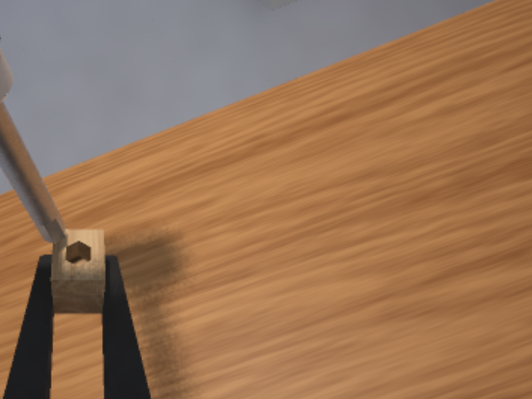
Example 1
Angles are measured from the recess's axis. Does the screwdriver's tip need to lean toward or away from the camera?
It needs to lean away from the camera.
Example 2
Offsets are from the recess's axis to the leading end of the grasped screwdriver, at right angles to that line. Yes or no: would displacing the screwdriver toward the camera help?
Yes
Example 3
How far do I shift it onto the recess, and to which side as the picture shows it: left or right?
6.3 mm to the right
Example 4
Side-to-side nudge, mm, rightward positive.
6.3 mm
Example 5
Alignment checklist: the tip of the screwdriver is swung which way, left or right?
right
